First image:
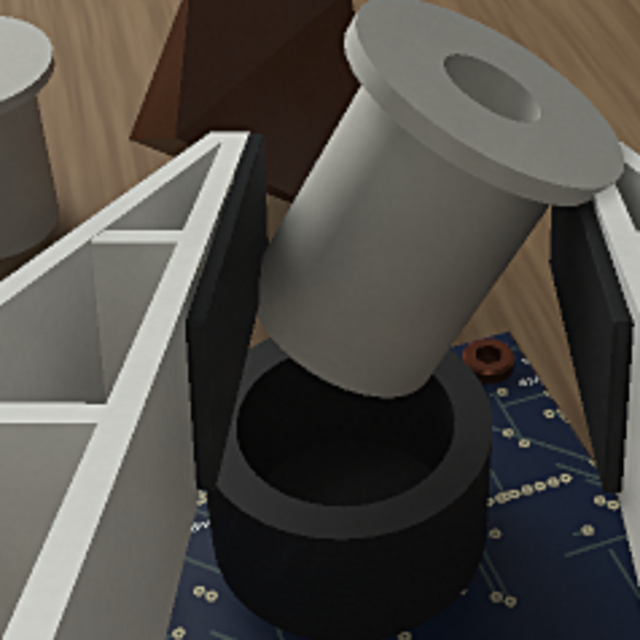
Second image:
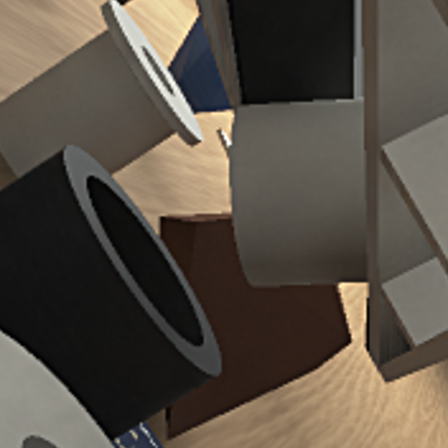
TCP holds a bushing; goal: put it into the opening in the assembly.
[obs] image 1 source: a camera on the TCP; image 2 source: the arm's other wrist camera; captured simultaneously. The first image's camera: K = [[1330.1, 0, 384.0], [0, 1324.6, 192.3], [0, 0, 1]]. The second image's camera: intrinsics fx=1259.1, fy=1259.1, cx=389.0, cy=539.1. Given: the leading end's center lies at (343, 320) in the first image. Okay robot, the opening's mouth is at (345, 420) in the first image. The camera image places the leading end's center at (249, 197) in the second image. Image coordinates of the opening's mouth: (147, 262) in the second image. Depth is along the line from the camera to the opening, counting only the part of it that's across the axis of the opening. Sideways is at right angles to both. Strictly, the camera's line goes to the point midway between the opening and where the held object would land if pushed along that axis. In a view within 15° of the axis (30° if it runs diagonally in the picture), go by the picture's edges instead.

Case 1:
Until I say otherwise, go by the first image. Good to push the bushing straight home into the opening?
No. Tilt the bushing's back end 29° to the left and 4° nearer to the camera, pivoting on its leading end. Then slide it straight in.
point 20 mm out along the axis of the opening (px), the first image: (339, 272)
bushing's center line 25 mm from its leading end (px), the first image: (472, 119)
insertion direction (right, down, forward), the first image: [0.01, 0.79, 0.61]
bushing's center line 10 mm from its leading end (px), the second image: (336, 193)
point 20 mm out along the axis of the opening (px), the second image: (294, 167)
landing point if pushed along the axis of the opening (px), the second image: (147, 263)
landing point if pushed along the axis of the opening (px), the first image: (346, 420)
